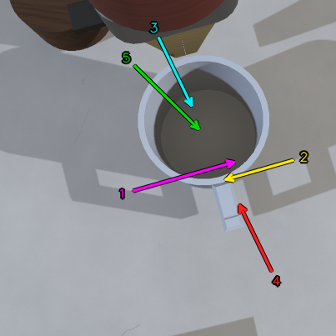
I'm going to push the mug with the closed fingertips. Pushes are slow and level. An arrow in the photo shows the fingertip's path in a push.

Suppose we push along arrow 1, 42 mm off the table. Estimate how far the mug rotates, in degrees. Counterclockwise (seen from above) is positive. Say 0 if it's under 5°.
38
